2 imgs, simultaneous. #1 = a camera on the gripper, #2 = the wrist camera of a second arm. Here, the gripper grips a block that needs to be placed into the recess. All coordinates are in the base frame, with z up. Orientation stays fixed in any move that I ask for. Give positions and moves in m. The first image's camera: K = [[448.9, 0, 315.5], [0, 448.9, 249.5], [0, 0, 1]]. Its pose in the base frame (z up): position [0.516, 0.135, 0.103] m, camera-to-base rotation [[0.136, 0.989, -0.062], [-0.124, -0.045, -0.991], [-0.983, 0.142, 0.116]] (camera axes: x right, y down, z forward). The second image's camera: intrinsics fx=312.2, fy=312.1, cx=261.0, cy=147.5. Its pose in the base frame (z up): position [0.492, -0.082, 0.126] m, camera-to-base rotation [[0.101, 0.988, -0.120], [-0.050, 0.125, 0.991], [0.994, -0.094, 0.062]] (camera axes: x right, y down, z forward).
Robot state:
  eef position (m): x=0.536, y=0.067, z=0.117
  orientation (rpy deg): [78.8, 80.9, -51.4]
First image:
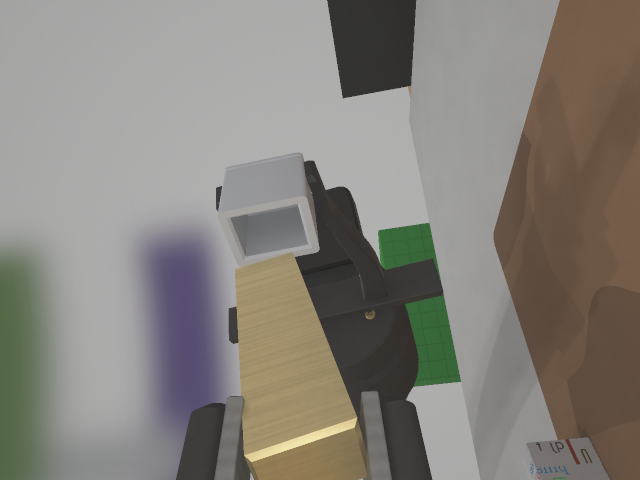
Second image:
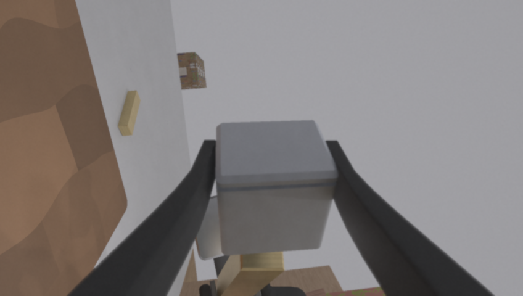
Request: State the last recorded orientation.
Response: [78.8, 80.9, -51.4]
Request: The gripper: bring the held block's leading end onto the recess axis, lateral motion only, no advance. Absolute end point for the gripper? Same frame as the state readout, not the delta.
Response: x=0.538, y=0.065, z=0.117
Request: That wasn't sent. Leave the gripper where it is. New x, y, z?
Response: x=0.536, y=0.067, z=0.117
